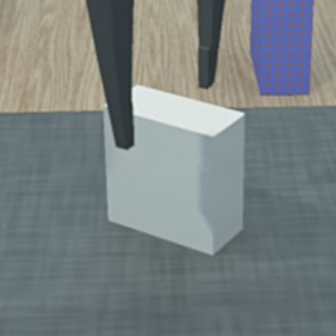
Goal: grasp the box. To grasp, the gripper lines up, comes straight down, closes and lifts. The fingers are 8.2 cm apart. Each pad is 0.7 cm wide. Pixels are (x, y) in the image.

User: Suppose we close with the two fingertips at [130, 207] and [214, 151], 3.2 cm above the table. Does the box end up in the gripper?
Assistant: Yes.
